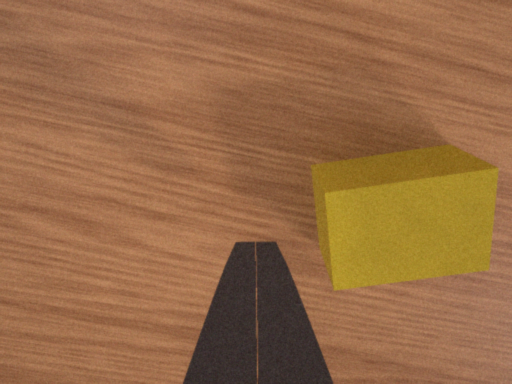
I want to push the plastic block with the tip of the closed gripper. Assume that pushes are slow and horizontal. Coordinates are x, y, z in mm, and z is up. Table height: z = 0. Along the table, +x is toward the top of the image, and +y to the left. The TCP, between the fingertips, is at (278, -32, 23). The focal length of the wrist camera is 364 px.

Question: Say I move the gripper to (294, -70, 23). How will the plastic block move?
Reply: It slides, and turns clockwise by about 20° (seen from above).

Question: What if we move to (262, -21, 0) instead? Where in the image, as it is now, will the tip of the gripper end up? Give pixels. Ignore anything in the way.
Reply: (229, 251)

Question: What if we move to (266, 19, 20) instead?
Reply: (118, 272)

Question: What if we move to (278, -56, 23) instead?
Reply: (323, 247)

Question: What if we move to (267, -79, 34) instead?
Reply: (396, 291)

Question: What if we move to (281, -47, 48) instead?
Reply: (309, 281)

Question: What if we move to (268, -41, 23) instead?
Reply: (279, 272)

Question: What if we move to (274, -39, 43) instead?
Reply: (277, 292)
